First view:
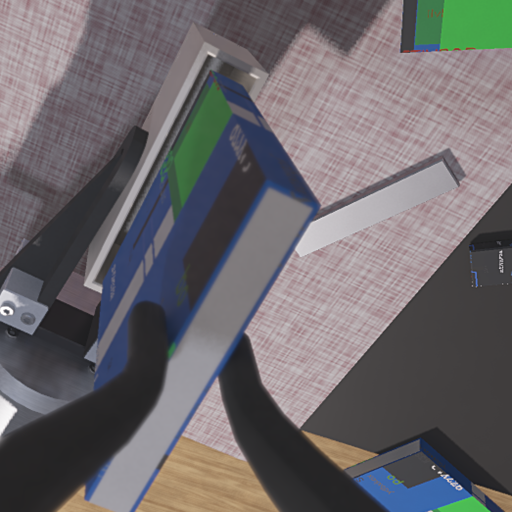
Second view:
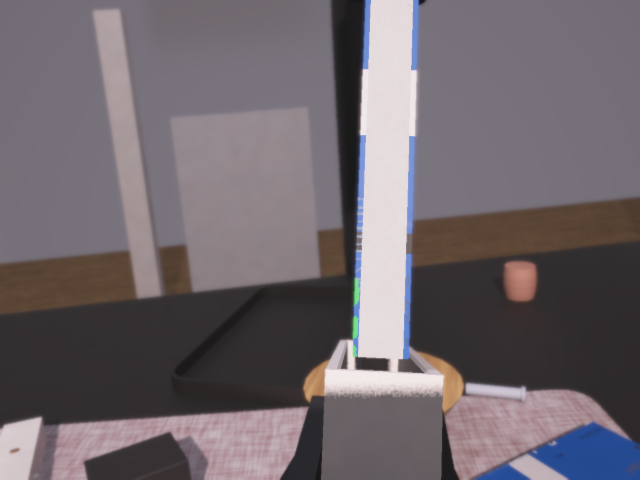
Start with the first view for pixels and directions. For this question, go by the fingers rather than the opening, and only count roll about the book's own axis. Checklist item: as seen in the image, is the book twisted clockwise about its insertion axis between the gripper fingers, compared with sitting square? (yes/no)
Yes

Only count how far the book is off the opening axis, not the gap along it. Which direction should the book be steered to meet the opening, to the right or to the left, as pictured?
It should be steered to the right.
